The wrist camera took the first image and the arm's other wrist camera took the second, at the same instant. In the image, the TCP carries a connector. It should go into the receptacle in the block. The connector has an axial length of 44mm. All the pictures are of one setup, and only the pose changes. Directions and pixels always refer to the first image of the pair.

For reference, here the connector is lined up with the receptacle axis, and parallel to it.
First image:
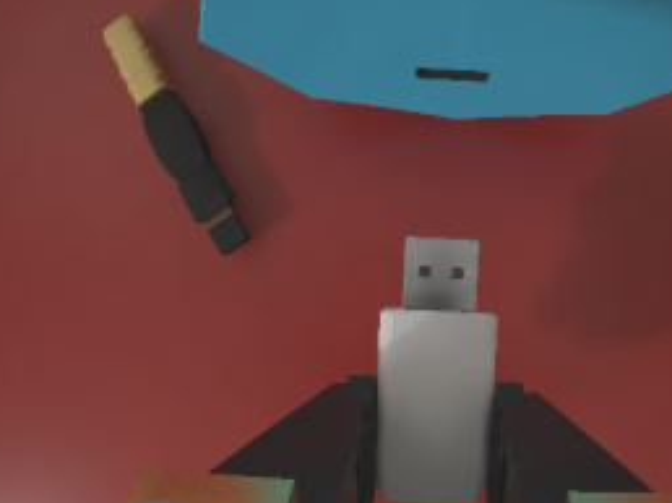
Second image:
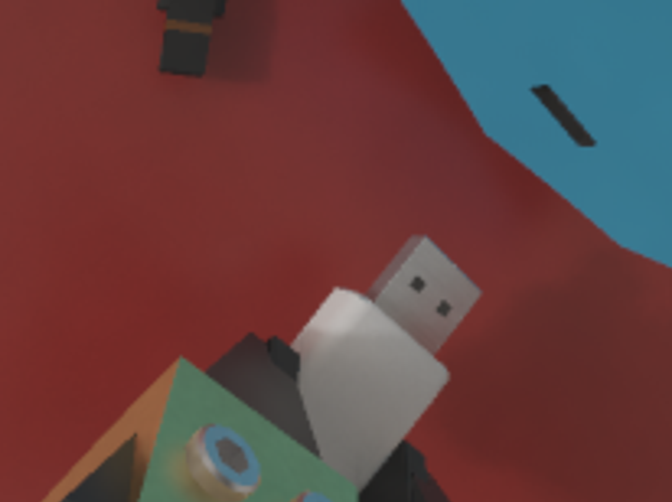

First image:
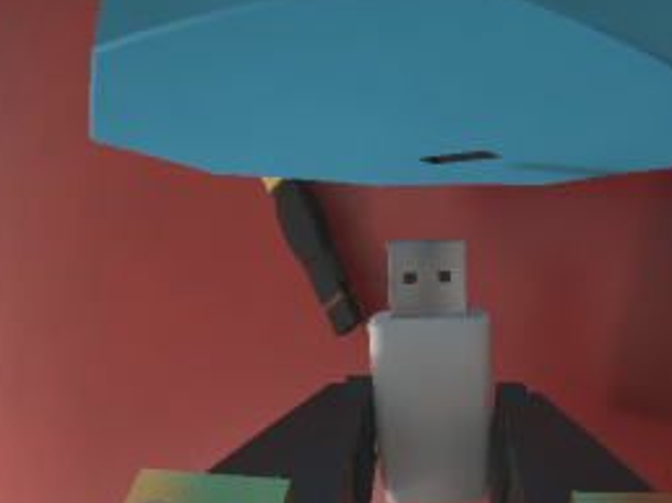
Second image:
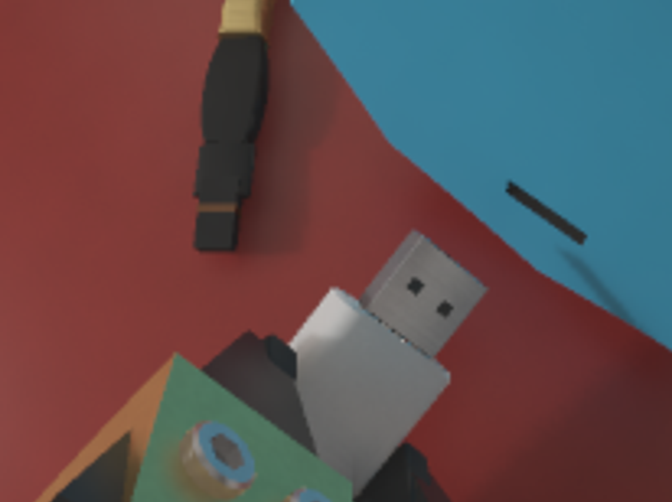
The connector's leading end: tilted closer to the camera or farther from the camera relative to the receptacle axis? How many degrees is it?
Closer, 8.1°
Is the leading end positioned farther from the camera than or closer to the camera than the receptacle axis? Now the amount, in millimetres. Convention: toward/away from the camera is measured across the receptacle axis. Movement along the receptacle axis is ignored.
Farther, 4.7 mm
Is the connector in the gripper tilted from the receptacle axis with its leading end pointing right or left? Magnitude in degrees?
Left, 3.3°
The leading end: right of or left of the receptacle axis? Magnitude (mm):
Left, 4.5 mm
